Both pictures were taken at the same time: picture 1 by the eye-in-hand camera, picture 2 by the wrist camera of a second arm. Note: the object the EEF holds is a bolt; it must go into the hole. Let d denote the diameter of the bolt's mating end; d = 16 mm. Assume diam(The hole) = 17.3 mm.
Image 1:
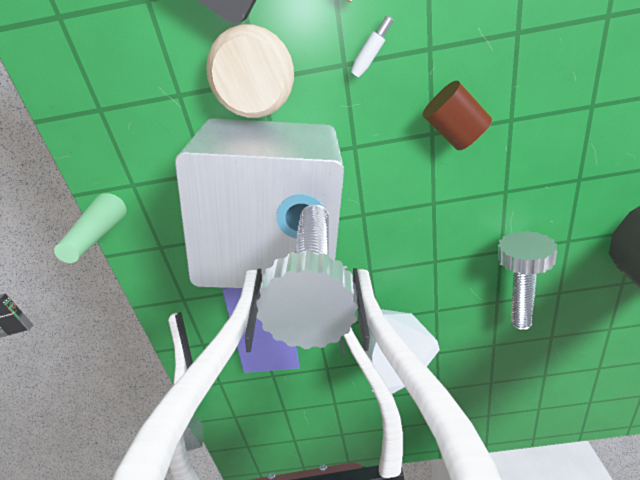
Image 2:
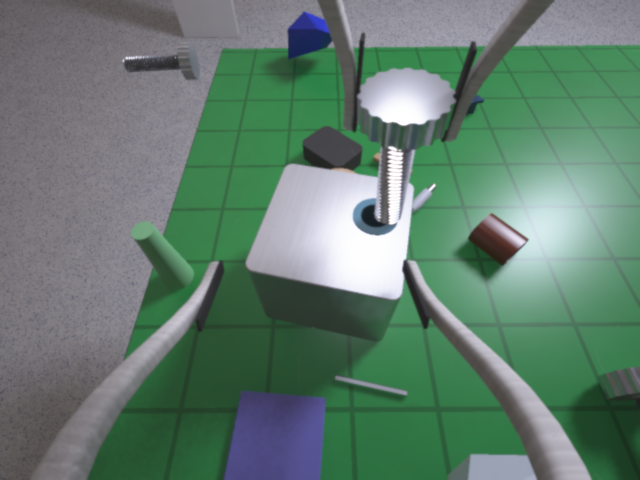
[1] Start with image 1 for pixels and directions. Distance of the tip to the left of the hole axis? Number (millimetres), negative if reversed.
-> -7
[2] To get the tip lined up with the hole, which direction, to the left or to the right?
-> left
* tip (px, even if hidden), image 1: (314, 217)
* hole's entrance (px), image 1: (301, 217)
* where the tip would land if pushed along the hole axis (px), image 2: (387, 215)
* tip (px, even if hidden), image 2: (388, 214)
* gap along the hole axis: 1 mm
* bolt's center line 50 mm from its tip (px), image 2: (398, 147)
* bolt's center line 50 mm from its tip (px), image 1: (310, 270)
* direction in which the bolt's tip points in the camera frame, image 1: [0.03, -0.51, 0.86]
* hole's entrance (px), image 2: (375, 215)
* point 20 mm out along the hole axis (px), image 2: (379, 192)
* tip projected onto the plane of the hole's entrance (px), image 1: (314, 215)
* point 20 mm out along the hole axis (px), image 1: (300, 236)
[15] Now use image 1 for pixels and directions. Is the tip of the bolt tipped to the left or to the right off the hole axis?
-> right
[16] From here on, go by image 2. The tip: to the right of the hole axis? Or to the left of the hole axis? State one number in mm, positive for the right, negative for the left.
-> 7
